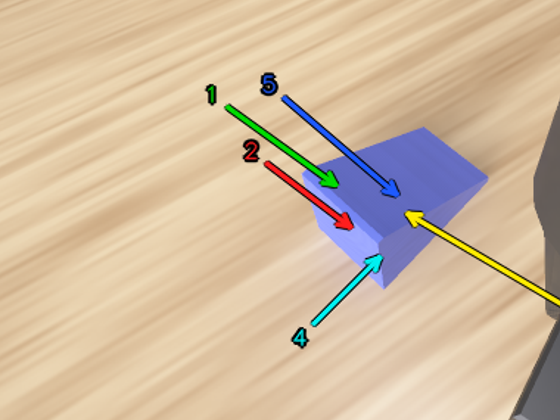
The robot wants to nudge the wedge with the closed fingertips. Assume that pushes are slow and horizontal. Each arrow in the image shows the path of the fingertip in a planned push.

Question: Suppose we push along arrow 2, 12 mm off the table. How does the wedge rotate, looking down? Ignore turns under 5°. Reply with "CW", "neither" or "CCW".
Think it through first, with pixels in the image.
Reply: The push goes from (267, 163) to (350, 226).
In the image, it goes mostly right.
The center of mass is at (389, 201).
The push's line passes below the center of mass.
Pushing right, below the center of mass, turns it counterclockwise.
Answer: CCW
